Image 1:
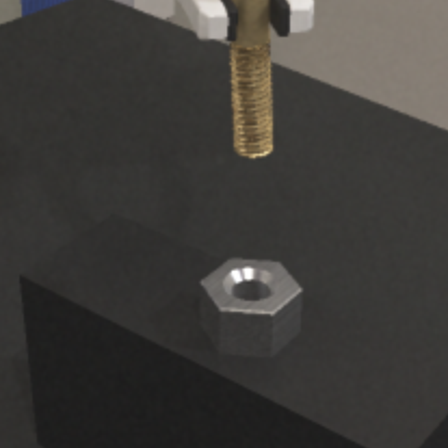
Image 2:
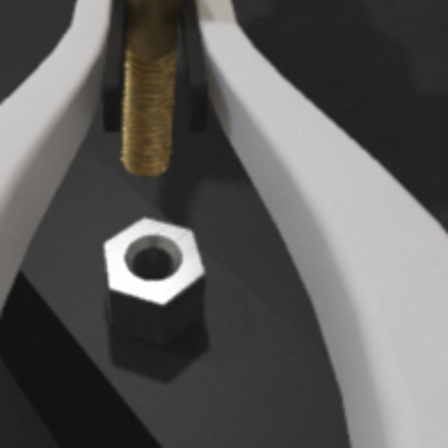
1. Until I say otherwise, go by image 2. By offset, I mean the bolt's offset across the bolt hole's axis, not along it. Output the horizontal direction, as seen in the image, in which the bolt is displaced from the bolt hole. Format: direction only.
left
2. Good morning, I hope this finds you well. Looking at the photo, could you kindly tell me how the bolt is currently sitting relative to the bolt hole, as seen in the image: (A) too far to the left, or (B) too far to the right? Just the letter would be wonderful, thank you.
A
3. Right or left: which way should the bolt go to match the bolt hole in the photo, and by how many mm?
Right, 1.3 mm
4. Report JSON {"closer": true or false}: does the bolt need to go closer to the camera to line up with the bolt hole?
{"closer": false}
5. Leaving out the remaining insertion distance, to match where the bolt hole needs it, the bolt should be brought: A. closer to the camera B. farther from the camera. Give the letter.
B
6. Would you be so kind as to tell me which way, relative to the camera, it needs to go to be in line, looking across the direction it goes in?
Away from the camera
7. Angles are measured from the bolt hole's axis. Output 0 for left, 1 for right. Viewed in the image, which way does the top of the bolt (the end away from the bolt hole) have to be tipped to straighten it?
0
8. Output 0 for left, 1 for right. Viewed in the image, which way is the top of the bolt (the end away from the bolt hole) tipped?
1
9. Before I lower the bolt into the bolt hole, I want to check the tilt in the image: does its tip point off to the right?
No
